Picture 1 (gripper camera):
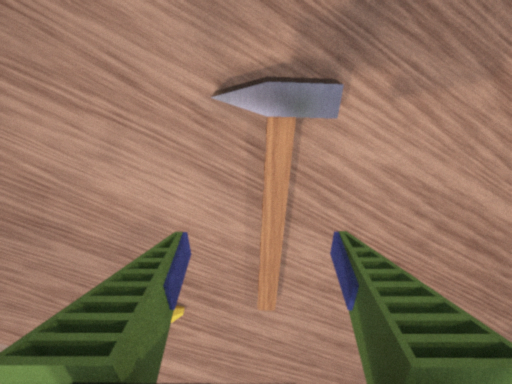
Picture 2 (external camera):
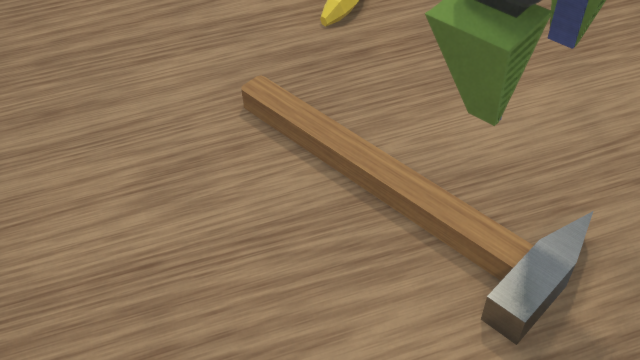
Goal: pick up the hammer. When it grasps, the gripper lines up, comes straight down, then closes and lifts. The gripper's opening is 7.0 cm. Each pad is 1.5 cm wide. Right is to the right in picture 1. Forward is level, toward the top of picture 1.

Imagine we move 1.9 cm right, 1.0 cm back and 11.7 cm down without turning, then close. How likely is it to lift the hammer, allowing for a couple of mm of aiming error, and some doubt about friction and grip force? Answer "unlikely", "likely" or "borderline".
likely
